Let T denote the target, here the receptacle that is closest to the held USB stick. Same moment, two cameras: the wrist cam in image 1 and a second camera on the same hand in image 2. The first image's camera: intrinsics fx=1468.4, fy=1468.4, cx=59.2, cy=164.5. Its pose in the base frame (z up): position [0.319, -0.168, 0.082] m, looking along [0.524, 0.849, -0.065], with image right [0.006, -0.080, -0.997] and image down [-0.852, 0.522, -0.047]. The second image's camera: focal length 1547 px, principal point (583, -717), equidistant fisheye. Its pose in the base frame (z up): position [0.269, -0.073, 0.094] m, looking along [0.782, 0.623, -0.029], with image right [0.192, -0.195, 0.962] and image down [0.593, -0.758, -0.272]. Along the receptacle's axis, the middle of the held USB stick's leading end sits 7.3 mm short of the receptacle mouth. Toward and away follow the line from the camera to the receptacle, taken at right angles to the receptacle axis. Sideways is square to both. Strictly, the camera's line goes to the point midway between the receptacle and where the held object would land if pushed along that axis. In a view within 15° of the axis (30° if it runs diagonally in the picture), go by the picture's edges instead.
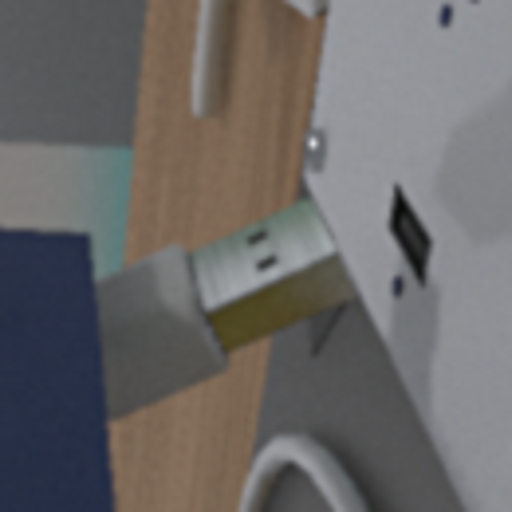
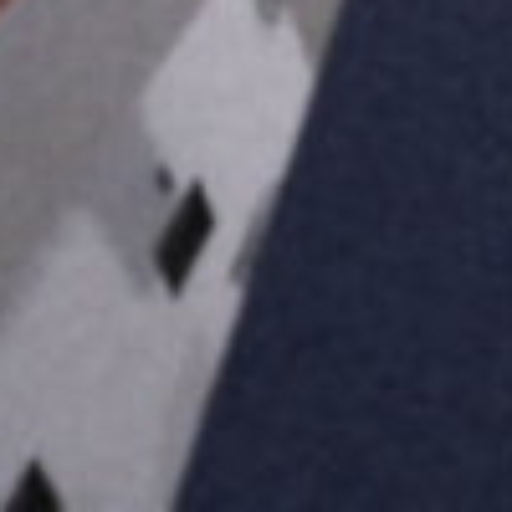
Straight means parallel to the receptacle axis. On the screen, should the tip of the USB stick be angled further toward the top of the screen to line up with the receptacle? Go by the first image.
No

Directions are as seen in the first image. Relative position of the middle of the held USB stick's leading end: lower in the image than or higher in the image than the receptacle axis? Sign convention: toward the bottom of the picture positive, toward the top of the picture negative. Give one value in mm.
1

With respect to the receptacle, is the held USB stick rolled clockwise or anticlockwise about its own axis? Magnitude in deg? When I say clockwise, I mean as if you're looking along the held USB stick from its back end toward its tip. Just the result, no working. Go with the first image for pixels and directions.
anticlockwise, 3.3°

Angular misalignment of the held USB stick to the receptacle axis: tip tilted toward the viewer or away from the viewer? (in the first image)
toward

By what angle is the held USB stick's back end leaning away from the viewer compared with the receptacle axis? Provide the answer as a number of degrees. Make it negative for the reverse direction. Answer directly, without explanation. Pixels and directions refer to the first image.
13.5

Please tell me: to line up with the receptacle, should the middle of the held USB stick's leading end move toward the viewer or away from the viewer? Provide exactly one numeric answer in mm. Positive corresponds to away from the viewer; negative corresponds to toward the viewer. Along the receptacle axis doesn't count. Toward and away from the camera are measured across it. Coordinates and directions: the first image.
3

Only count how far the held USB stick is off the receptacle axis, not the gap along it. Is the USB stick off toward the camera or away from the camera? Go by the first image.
toward the camera
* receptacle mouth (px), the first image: (409, 233)
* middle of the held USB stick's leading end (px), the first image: (335, 243)
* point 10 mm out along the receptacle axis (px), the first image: (294, 228)
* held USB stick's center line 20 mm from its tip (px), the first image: (119, 341)
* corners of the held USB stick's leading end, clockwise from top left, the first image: (311, 195), (339, 250), (361, 296), (331, 237)
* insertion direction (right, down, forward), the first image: [1.00, 0.05, 0.06]
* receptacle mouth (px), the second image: (186, 236)
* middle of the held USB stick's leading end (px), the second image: (267, 253)
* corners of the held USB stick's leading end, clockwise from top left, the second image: (259, 191), (305, 227), (275, 320), (225, 281)
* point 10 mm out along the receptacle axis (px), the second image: (310, 220)
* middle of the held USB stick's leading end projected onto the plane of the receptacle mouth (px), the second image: (175, 263)
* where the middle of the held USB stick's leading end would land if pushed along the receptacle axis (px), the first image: (420, 247)
